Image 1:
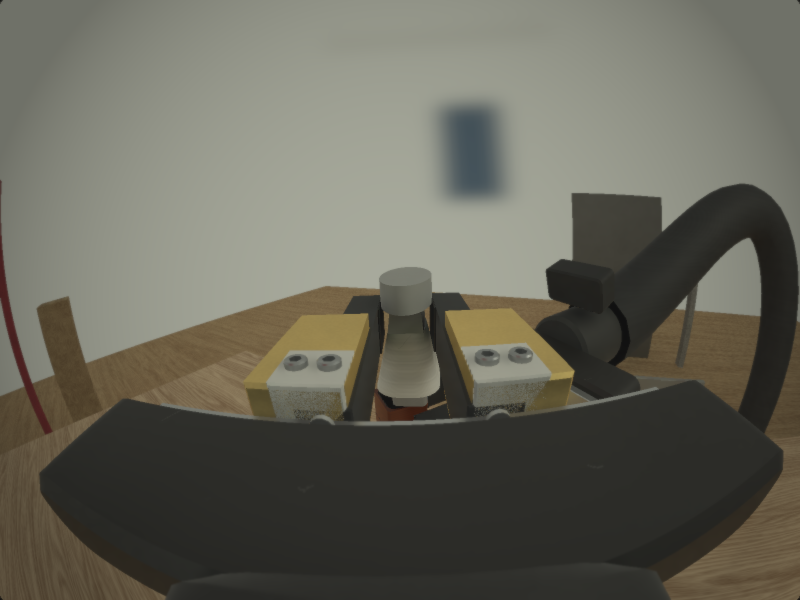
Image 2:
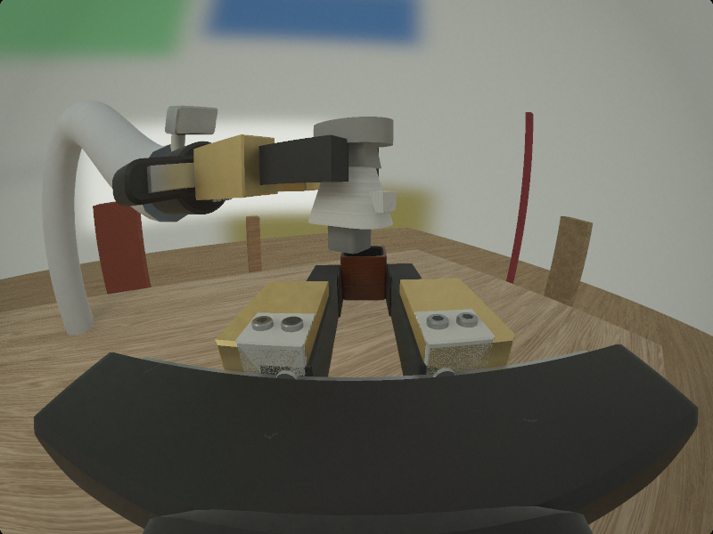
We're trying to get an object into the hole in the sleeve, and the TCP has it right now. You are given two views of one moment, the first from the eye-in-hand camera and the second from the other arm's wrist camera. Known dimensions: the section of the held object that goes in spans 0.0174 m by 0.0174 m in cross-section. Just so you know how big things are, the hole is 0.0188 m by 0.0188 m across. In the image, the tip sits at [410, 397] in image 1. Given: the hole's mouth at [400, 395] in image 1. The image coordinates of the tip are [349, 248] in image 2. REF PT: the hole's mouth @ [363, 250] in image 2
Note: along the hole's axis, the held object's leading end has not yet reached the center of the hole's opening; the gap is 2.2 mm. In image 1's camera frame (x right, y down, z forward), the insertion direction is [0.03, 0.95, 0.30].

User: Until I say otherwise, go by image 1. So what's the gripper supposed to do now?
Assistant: Tilt the object's rear end 2° to the near side, pivoting on its tip. Twist it 30° counterclockwise, as seen from its rear end. Shift the object 6 mm left and 5 mm to the far side. Then slide it straight in.
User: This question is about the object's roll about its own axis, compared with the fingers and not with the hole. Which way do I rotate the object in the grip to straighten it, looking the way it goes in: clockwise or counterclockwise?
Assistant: counterclockwise
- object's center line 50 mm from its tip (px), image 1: [407, 306]
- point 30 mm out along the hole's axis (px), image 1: [398, 346]
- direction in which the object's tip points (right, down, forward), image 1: [0.05, 0.96, 0.26]
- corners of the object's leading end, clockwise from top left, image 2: [327, 249], [345, 243], [371, 247], [354, 254]
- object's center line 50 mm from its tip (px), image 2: [350, 151]
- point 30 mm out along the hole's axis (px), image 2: [362, 194]
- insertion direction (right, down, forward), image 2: [0.03, 0.95, 0.31]
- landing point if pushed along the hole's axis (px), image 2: [349, 252]
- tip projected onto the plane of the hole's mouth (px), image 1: [410, 400]
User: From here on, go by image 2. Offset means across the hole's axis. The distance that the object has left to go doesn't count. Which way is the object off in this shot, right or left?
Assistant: It's off to the left.
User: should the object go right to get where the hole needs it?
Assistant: yes
